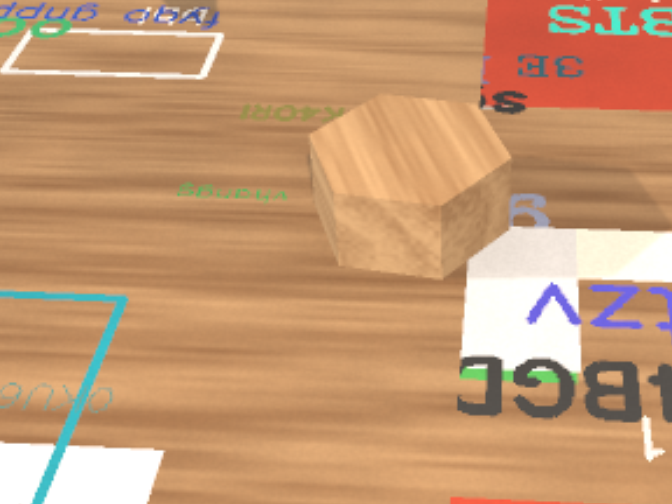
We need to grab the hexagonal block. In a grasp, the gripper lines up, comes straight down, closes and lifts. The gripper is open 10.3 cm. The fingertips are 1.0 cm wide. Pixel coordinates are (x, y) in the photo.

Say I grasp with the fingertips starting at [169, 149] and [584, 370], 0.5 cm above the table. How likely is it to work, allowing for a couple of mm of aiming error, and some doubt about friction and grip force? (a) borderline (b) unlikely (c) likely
b
